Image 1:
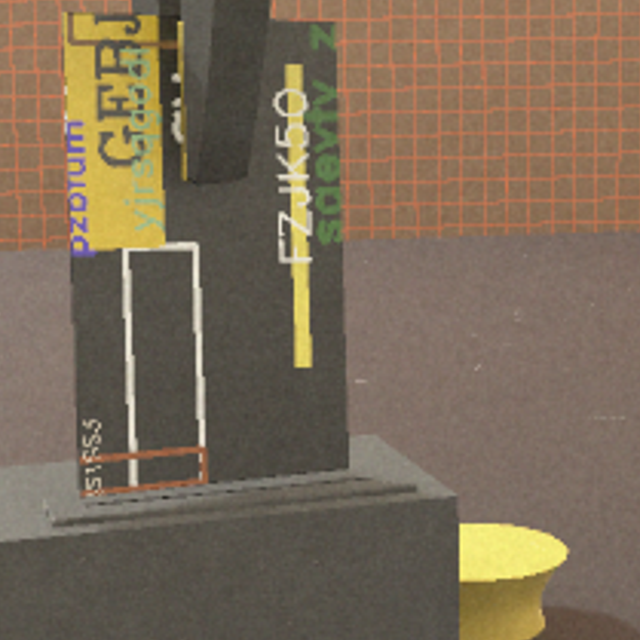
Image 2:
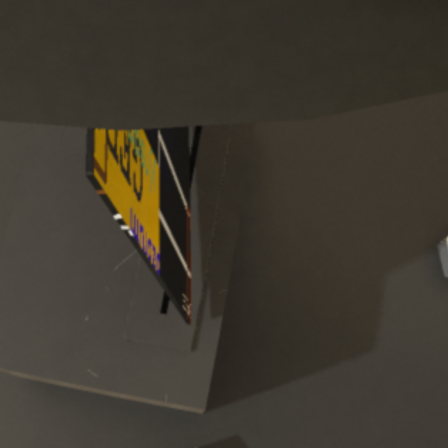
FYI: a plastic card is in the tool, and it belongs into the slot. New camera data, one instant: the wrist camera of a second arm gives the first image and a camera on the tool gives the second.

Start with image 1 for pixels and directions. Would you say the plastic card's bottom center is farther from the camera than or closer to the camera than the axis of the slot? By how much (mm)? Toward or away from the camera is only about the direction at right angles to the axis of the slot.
1.5 mm closer
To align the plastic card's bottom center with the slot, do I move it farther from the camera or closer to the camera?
Farther
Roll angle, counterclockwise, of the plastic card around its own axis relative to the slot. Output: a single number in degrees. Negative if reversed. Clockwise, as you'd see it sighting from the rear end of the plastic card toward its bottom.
11
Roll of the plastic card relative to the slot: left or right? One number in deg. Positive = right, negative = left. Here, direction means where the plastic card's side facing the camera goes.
11
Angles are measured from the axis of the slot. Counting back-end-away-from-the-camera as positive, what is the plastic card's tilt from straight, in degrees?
7 degrees
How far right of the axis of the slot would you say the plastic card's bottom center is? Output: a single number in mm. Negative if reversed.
-2.2
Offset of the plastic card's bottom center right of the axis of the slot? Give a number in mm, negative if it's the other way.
-2.2
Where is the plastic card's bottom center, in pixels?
(219, 482)
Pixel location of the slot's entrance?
(231, 491)
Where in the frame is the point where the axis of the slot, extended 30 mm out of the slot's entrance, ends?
(227, 333)
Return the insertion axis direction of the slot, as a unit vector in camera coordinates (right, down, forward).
[0.02, 0.99, 0.15]
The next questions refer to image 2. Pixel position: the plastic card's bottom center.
(188, 203)
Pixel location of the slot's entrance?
(186, 194)
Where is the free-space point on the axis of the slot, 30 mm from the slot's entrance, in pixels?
(184, 145)
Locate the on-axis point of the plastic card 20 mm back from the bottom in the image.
(175, 169)
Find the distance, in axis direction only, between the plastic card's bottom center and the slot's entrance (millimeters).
2.2
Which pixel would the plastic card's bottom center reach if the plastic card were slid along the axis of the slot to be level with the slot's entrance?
(188, 205)
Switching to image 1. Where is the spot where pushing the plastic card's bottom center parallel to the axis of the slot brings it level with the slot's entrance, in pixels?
(219, 493)
